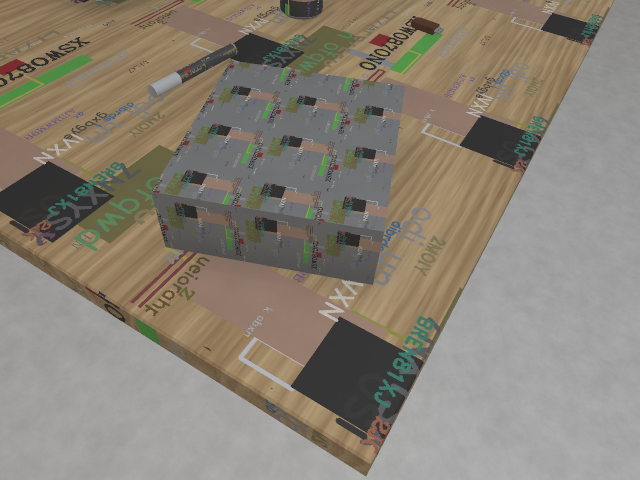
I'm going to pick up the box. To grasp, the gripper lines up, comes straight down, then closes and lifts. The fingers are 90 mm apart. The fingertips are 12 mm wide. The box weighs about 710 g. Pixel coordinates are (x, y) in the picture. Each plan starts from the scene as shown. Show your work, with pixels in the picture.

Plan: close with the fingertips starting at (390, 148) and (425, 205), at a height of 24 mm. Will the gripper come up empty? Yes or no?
Way in: a finger hits the box at (389, 109).
Answer: Yes

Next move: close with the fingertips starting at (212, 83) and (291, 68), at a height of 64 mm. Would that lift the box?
Way in: clear.
The fingers overlap it by 5 mm from their tips.
They meet a corner or a slope.
That's too steep for friction to hold.
Answer: No.
